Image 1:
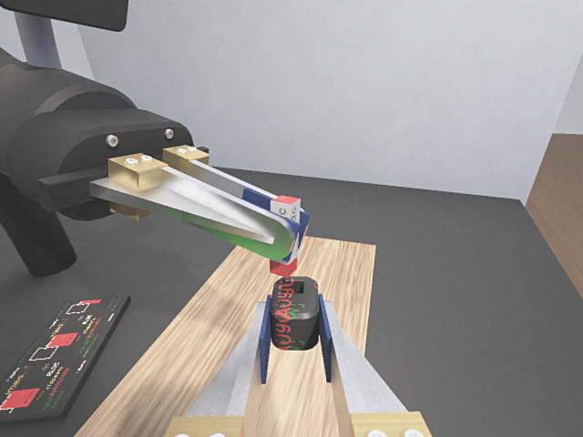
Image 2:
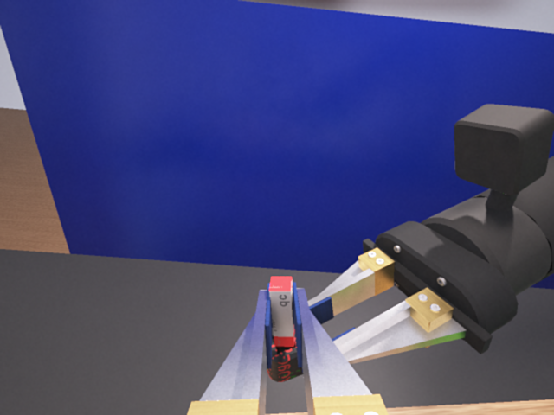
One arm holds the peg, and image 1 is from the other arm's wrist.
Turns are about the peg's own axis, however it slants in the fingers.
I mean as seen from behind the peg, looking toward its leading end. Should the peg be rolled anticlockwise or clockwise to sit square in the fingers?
anticlockwise
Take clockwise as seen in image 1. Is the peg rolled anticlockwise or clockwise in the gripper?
clockwise
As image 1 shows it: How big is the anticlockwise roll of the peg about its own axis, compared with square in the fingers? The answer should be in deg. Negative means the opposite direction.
-6
